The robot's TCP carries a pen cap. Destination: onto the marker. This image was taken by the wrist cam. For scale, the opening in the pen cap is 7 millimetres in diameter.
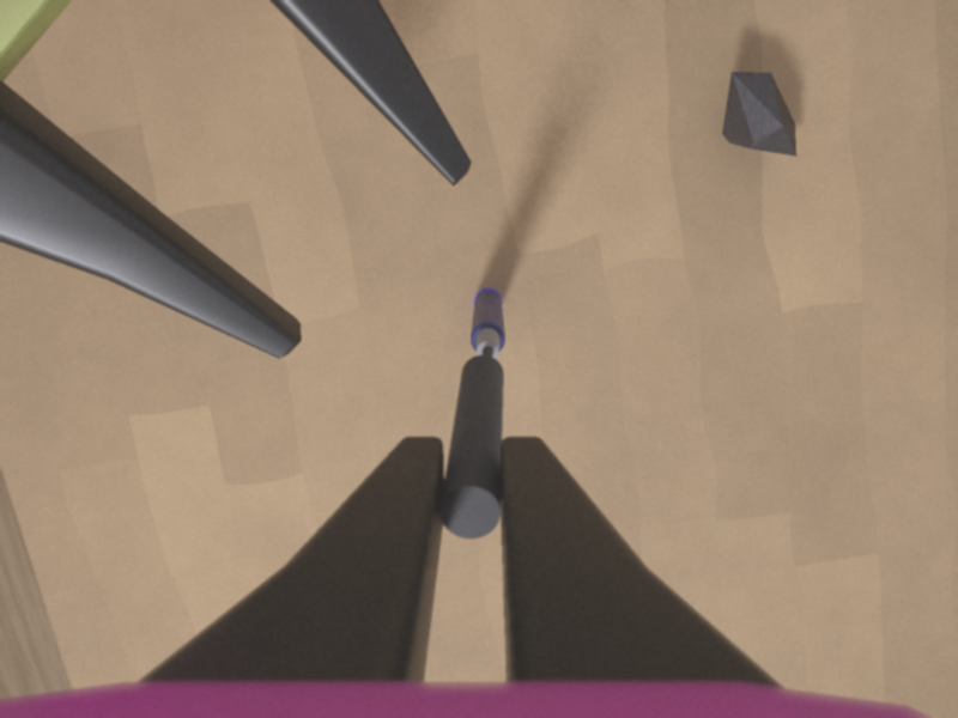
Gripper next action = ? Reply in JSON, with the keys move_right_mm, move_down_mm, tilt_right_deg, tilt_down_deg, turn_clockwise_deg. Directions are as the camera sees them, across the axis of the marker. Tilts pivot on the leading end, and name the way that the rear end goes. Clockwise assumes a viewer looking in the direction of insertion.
{"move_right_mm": 1.0, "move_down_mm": 2.5, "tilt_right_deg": 2, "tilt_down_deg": -8, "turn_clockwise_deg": 0}

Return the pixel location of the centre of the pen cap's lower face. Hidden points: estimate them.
(482, 374)

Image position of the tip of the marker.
(487, 360)

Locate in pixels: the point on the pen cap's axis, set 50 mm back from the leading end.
(471, 493)

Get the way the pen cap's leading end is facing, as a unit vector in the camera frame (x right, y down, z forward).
[0.03, -0.36, 0.93]

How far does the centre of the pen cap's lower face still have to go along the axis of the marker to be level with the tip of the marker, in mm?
Can't tell exactly from nearly end-on: roughly 11 to 31 mm. A look from the side would help.

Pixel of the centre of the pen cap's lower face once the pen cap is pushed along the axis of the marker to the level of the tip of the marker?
(483, 350)

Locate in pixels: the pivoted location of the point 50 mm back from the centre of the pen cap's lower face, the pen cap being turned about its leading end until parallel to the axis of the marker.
(480, 453)
